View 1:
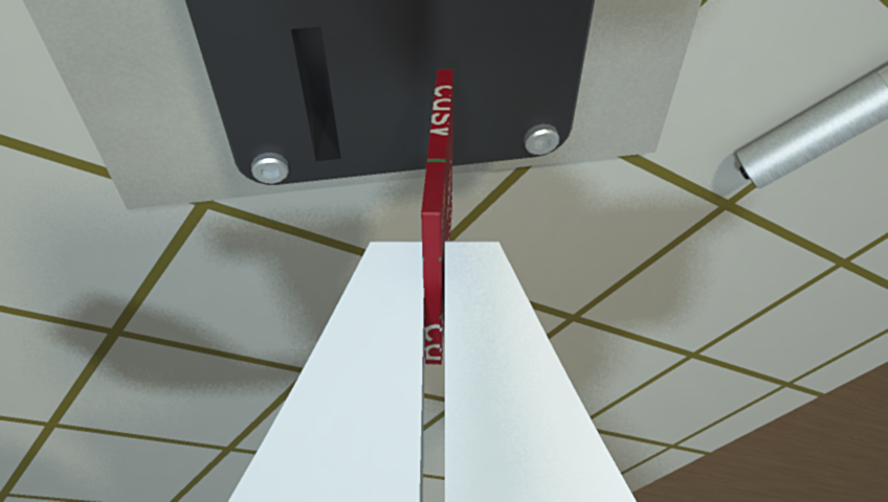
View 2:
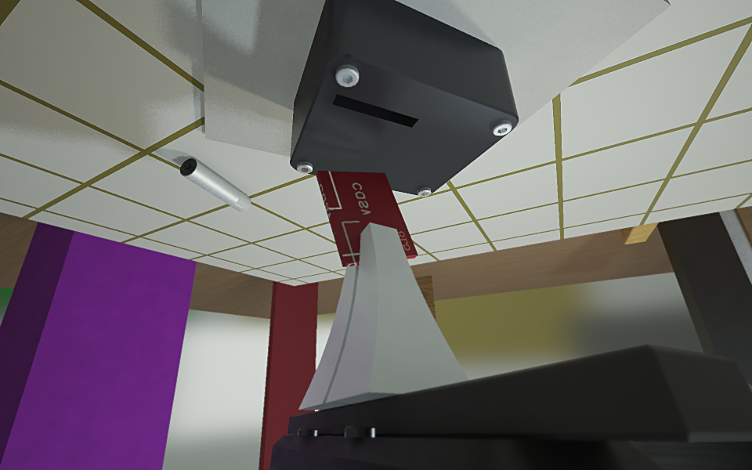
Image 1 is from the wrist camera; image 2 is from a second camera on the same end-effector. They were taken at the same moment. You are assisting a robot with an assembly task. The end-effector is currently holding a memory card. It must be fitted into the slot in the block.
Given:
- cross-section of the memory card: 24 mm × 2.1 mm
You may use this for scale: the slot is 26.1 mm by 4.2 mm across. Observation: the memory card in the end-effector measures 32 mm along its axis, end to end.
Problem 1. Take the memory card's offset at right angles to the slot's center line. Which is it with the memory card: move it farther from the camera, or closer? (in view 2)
Move it closer to the camera, 15.8 mm.
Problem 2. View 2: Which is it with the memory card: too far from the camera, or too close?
Too far from the camera, 15.8 mm.
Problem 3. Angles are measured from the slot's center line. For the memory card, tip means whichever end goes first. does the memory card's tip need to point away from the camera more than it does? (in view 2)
no
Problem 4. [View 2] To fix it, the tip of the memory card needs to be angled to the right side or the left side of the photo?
It needs to be angled to the right side.
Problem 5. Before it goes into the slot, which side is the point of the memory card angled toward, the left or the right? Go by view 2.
It's angled toward the left.
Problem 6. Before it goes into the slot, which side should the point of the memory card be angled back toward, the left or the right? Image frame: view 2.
It should be angled back toward the right.
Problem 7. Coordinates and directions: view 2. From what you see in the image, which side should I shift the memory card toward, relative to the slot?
The right
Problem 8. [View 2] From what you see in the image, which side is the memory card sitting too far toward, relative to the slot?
The left
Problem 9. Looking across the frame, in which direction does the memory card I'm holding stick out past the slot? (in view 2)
To the left.
